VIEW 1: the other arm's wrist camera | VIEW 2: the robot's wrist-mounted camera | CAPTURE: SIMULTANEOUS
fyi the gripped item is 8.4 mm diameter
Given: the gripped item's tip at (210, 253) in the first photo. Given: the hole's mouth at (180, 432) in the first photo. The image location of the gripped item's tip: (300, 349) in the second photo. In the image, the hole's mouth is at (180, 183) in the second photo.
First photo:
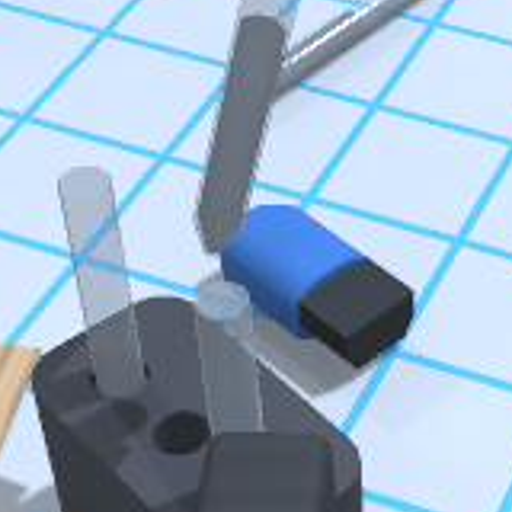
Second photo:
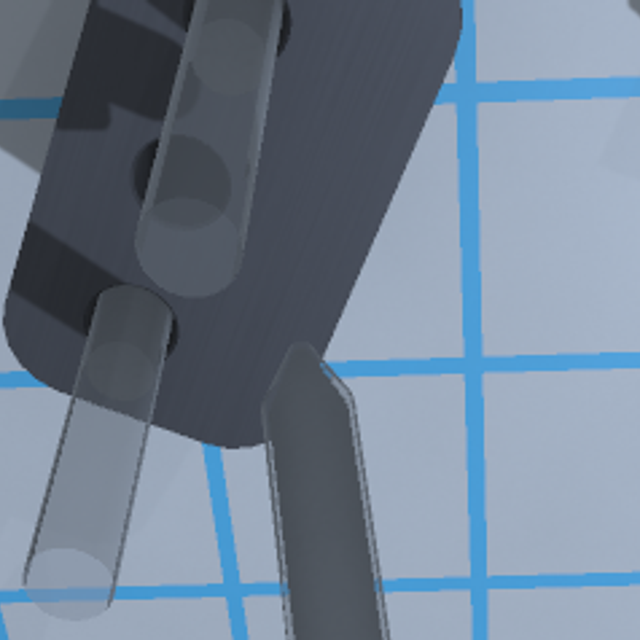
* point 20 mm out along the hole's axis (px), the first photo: (168, 353)
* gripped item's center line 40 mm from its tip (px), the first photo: (254, 63)
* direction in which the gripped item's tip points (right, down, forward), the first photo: [-0.30, 0.71, 0.63]
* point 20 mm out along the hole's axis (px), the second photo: (158, 279)
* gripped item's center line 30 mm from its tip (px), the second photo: (333, 604)
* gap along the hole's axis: 31.1 mm
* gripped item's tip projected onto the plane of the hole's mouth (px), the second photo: (317, 192)
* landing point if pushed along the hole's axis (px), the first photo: (226, 379)
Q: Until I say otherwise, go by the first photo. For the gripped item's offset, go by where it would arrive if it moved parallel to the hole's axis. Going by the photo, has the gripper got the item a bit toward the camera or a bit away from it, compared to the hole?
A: A bit away from the camera, 10.9 mm.
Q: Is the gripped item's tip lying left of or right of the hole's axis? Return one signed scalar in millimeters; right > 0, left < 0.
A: 9.1
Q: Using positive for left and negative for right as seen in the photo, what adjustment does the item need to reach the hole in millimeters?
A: +9.1 mm
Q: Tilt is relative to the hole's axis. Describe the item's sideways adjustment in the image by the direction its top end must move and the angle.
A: Left, 14.6°
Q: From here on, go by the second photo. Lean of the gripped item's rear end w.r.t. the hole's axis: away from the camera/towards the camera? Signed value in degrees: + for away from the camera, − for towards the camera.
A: 10.4
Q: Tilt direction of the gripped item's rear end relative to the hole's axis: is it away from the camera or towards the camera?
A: away
